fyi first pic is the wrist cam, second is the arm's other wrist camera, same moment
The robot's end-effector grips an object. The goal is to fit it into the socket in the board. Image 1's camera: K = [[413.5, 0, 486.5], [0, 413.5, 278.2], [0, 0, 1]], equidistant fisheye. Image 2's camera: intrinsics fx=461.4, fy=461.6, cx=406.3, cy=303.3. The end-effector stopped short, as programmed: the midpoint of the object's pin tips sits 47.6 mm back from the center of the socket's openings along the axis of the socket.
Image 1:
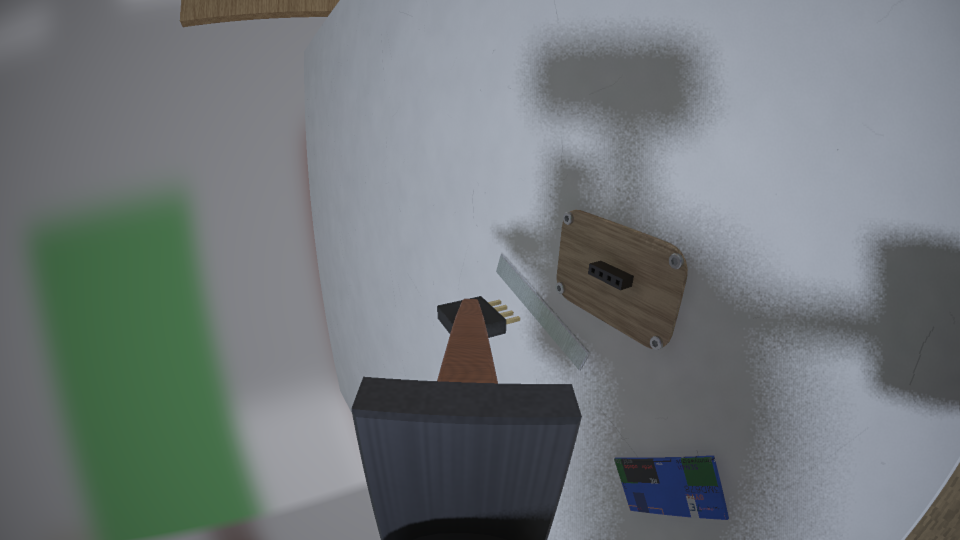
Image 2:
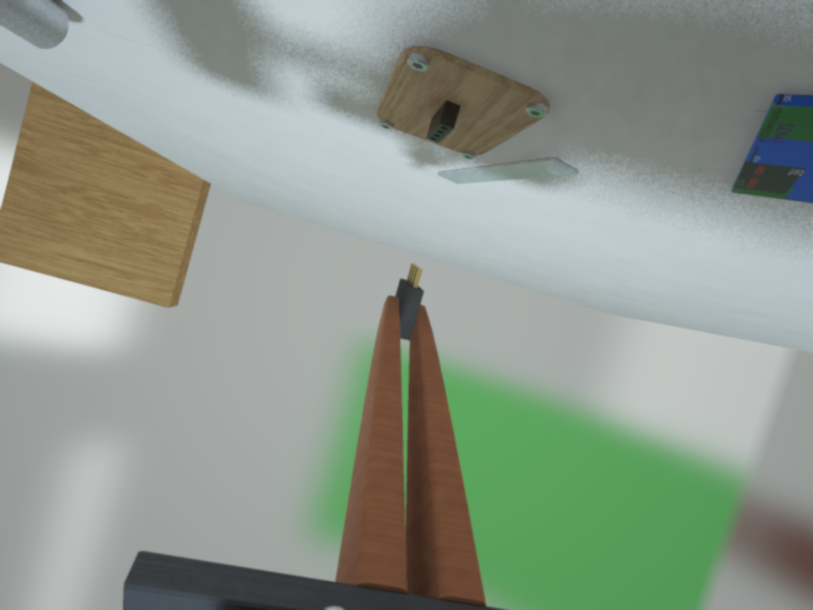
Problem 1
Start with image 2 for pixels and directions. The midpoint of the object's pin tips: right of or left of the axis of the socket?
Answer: right
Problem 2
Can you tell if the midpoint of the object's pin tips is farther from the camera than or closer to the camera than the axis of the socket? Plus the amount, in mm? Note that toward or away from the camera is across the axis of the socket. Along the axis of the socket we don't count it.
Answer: 7.9 mm farther
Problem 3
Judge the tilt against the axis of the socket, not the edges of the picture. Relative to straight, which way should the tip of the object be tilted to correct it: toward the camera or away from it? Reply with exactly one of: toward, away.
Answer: away
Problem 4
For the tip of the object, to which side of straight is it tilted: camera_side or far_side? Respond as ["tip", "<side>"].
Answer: ["tip", "camera_side"]
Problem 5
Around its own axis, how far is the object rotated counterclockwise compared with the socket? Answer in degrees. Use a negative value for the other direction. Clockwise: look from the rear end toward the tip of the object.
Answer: 0
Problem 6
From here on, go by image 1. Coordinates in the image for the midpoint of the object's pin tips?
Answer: (509, 309)
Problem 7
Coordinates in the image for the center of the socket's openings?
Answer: (604, 276)
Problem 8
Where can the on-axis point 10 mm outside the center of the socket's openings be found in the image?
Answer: (589, 280)
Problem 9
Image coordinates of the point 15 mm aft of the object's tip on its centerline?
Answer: (475, 318)
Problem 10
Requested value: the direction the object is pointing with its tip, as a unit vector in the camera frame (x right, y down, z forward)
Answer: [0.89, -0.18, 0.41]
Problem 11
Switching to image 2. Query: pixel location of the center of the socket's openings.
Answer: (439, 134)
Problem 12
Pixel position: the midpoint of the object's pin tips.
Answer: (416, 265)
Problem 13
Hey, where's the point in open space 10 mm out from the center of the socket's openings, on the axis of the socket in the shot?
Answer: (431, 160)
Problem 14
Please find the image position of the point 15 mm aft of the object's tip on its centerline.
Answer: (406, 303)
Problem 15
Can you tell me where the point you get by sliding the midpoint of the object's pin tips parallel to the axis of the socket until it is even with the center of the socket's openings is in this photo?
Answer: (452, 145)
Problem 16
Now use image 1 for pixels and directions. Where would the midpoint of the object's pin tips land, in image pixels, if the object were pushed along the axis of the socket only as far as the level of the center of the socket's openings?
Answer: (592, 286)
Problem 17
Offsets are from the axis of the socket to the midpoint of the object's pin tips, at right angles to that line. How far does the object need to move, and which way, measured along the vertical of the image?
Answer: 2.6 mm toward the top
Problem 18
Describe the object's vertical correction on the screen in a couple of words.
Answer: Move it up
